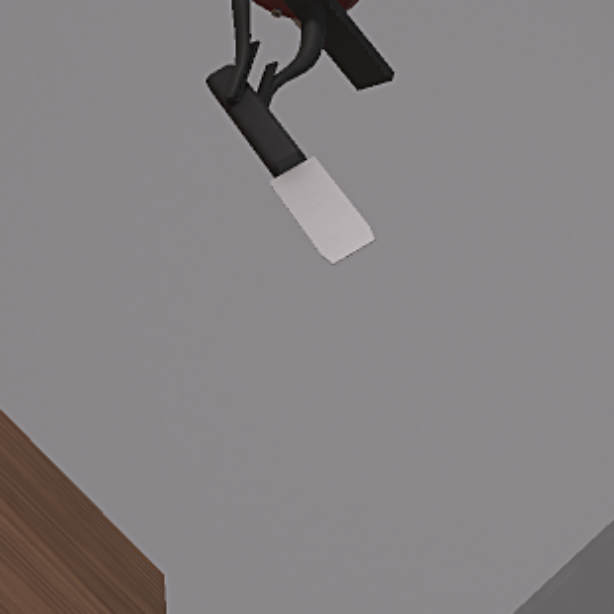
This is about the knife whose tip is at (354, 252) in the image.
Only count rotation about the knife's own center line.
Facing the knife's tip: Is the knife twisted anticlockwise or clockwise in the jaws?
Clockwise

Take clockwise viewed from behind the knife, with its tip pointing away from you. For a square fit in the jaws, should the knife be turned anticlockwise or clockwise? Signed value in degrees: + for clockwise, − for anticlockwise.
12.3
